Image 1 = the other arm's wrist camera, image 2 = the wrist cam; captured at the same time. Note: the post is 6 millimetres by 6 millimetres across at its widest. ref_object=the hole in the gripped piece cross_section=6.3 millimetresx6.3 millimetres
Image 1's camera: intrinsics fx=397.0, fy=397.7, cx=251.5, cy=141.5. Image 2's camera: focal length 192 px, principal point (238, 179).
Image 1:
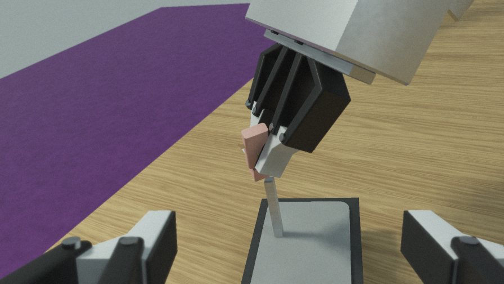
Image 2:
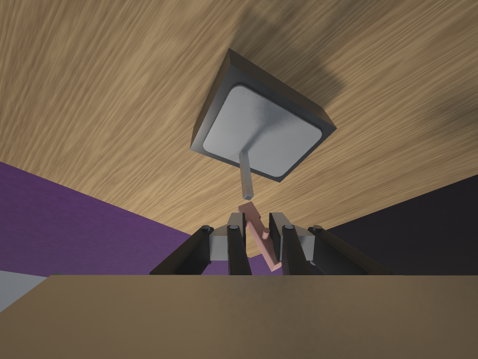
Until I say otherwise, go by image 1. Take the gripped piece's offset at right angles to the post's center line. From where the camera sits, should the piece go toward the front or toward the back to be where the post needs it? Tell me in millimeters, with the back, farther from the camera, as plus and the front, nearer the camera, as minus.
-1.7 mm
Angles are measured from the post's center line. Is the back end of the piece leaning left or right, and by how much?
Right, 3°
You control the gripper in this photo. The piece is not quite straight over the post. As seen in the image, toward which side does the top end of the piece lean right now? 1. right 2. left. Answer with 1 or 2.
1
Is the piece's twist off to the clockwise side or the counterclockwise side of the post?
counterclockwise
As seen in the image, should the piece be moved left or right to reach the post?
Right
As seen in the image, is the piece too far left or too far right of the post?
Too far left
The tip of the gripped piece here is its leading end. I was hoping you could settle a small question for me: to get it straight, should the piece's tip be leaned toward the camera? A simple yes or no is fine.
Yes
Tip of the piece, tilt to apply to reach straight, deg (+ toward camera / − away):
22°
